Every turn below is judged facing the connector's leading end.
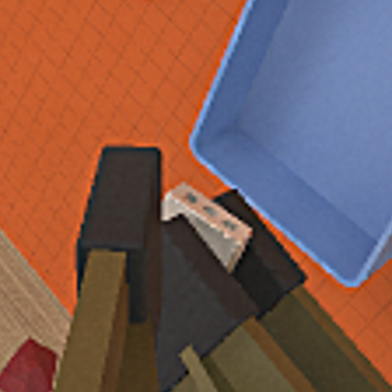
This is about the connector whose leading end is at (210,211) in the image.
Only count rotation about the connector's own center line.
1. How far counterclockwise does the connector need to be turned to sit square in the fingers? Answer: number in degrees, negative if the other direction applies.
-8

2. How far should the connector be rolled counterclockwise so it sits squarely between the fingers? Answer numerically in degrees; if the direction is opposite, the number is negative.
-8
